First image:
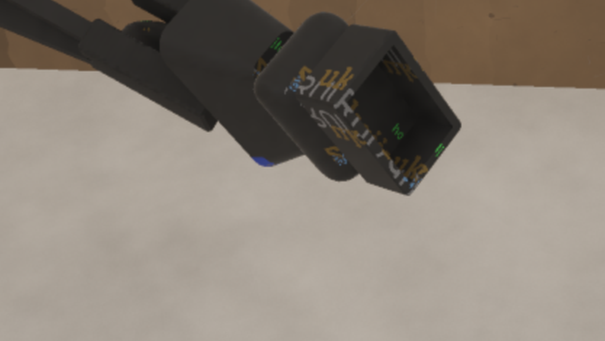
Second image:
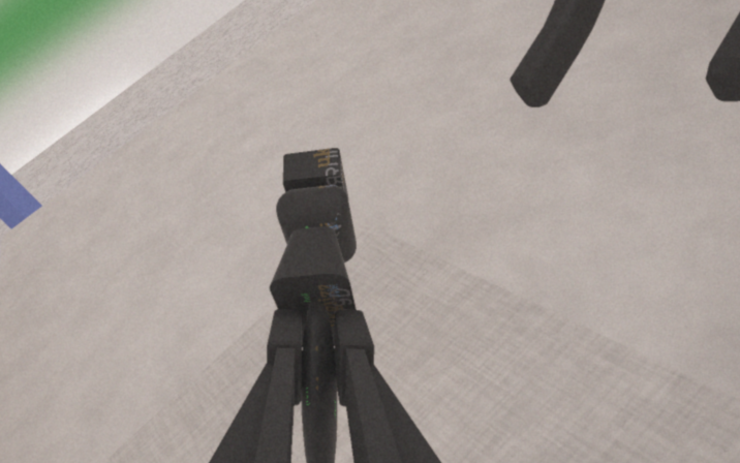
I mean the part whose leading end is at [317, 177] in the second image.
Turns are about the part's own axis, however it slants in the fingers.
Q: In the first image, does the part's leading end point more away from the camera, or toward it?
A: Toward
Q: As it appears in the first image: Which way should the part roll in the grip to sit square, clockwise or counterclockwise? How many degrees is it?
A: Counterclockwise, 10°
